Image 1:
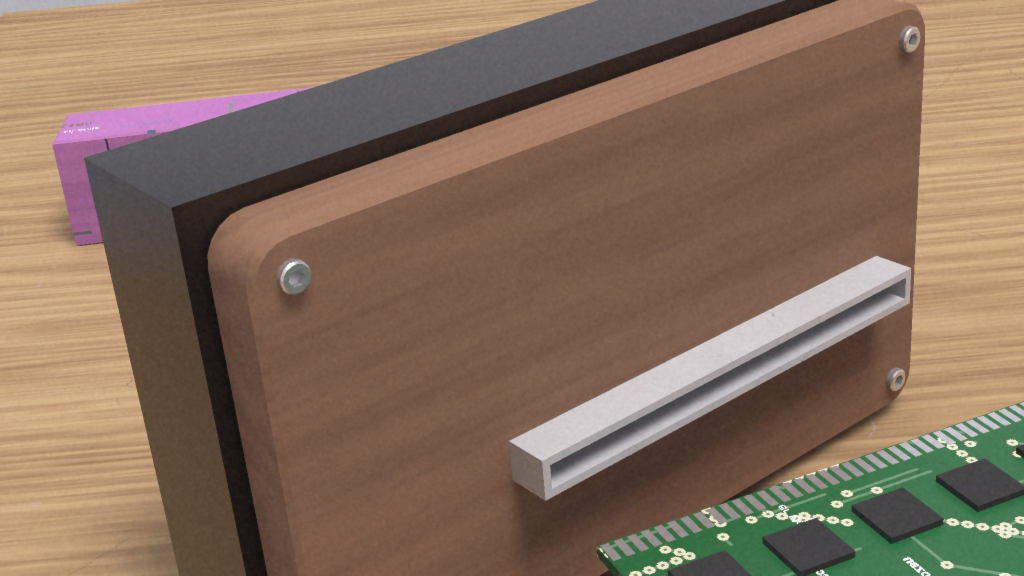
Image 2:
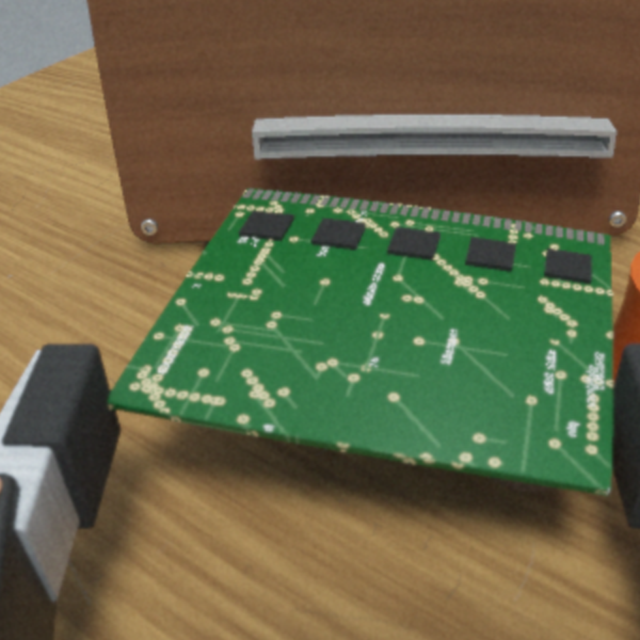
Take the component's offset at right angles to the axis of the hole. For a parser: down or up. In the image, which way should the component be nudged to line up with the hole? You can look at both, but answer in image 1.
up

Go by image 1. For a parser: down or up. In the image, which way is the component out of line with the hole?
down

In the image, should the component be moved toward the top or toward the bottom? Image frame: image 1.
Top

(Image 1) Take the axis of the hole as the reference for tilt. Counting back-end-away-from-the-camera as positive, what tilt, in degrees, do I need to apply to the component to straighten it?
9.6 degrees

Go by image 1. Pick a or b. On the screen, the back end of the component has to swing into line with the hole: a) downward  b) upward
b

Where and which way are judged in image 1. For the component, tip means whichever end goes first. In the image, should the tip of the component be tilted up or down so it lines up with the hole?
down
